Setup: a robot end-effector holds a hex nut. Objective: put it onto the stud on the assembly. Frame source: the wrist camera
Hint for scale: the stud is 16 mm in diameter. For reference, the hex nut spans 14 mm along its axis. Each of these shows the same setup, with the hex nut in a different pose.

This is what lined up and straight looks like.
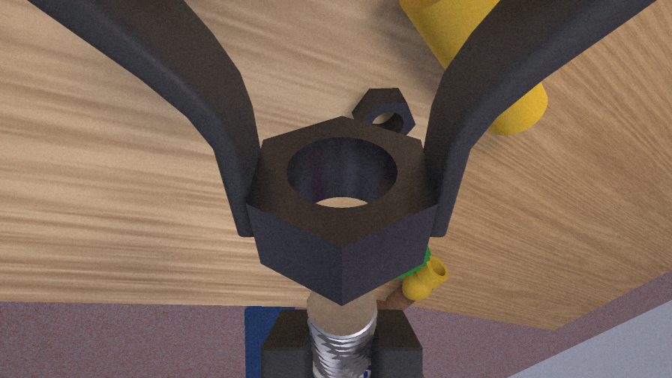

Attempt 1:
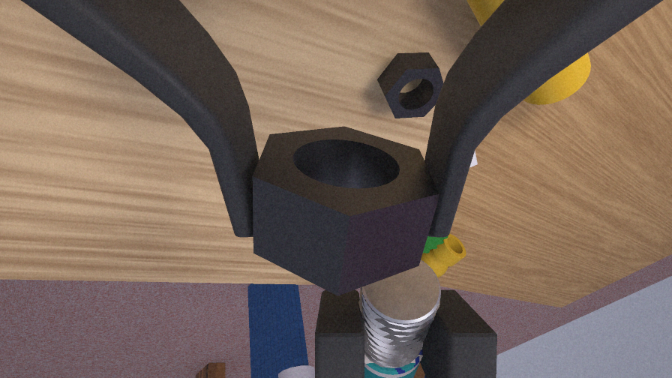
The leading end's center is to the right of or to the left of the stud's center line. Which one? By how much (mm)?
left, 13 mm

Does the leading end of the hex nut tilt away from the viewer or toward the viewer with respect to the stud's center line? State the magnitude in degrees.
toward, 16°

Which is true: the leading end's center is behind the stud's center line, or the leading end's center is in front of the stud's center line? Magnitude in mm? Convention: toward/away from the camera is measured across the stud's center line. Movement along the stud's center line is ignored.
0 mm

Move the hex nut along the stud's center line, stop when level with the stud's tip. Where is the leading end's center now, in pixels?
[337, 274]

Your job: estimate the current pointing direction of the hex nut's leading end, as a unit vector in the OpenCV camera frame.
[-0.11, 0.85, 0.51]

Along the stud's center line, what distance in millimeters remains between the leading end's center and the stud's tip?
14 mm

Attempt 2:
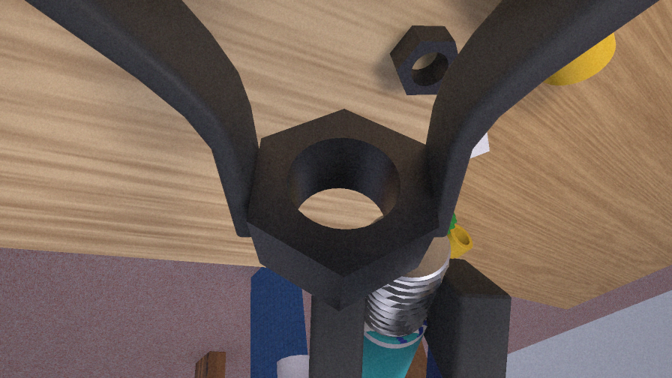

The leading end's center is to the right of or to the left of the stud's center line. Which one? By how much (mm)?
left, 12 mm

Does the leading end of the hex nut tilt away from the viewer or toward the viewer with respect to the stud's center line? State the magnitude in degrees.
away, 8°

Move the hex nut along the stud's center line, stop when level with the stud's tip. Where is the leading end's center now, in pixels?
[339, 236]

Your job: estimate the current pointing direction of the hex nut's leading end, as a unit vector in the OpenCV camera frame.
[-0.05, 0.57, 0.82]

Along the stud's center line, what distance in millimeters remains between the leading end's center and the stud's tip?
3 mm

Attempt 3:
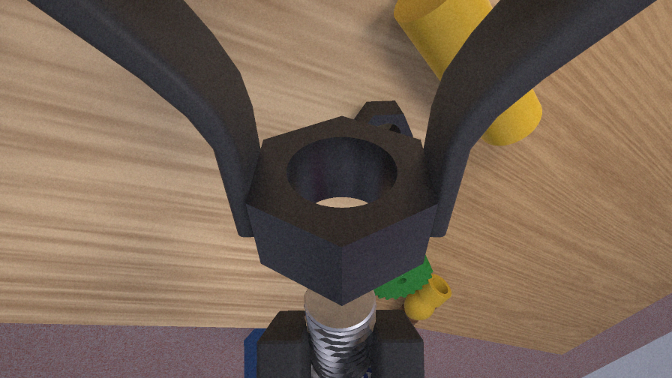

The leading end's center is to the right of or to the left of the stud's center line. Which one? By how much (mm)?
right, 1 mm

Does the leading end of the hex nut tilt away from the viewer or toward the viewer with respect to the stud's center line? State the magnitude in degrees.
away, 4°

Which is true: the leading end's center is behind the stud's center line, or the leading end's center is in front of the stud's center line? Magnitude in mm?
in front, 2 mm

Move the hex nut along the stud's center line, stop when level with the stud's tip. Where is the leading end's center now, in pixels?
[342, 304]

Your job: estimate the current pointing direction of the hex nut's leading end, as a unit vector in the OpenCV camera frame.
[0.00, 0.73, 0.68]

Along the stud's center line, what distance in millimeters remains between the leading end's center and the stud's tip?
22 mm

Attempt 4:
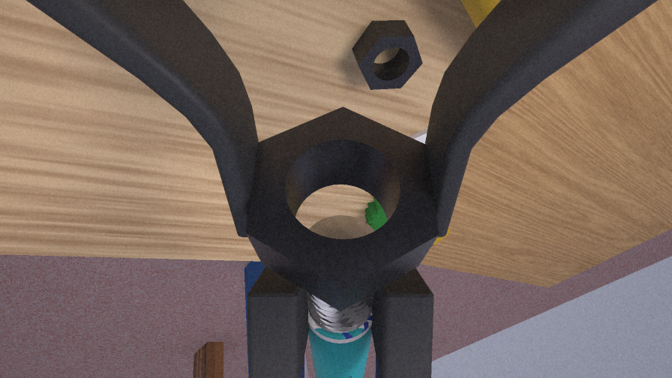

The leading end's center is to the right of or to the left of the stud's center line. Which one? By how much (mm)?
0 mm

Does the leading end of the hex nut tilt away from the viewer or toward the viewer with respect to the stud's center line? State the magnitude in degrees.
away, 12°

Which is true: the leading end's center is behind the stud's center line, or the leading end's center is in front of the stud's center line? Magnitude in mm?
0 mm

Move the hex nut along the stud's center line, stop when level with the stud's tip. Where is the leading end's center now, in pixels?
[340, 246]

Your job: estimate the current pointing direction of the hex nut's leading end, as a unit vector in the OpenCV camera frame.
[-0.02, 0.49, 0.87]

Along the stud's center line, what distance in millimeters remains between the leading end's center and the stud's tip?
7 mm

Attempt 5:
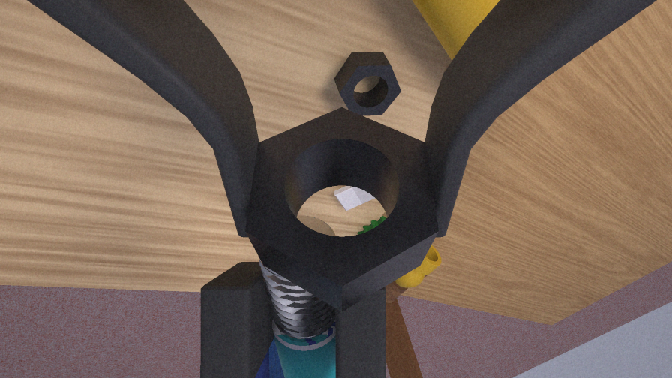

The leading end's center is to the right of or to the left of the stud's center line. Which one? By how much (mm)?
right, 8 mm

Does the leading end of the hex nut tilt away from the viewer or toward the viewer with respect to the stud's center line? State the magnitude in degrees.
away, 17°

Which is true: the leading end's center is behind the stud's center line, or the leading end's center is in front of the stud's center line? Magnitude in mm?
in front, 3 mm

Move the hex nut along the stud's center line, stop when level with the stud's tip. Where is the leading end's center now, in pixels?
[342, 251]

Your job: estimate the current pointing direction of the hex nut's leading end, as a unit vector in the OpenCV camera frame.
[0.00, 0.51, 0.86]

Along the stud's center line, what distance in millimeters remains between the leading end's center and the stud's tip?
7 mm

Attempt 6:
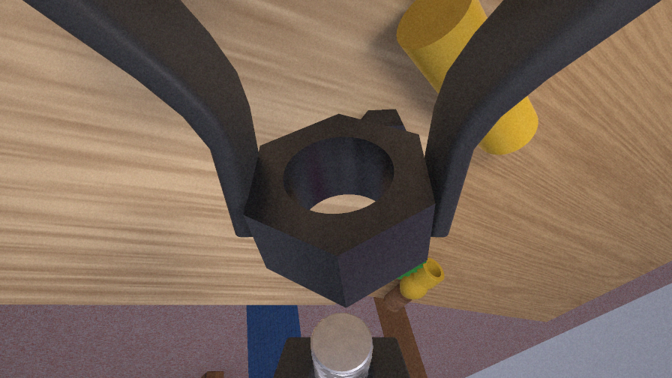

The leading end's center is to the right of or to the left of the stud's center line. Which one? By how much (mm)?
right, 1 mm

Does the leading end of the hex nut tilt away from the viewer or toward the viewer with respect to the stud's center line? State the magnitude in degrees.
away, 1°

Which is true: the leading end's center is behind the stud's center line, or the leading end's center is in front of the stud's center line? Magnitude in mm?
behind, 2 mm

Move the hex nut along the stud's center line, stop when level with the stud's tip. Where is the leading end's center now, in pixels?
[344, 331]

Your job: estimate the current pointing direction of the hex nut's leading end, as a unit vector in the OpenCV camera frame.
[0.09, 0.69, 0.72]

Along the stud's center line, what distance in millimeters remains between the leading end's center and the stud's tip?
41 mm

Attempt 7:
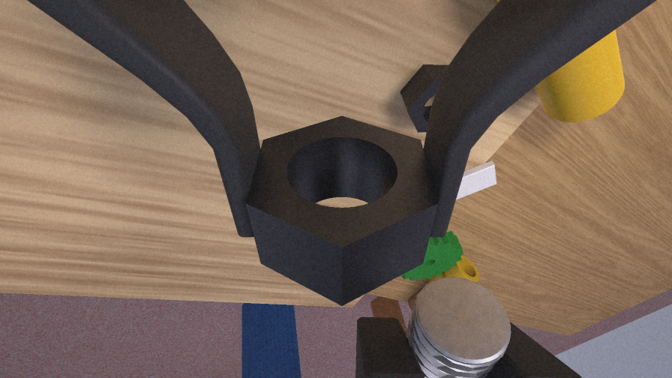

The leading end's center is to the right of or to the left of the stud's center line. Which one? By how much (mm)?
left, 23 mm

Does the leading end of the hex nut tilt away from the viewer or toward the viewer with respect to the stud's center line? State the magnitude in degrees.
0°

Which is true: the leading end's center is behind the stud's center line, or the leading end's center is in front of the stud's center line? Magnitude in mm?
behind, 5 mm

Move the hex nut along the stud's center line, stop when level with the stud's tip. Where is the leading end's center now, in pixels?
[341, 255]

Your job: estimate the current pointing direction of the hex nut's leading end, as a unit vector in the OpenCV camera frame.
[0.00, 0.73, 0.68]

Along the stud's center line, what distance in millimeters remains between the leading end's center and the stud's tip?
7 mm
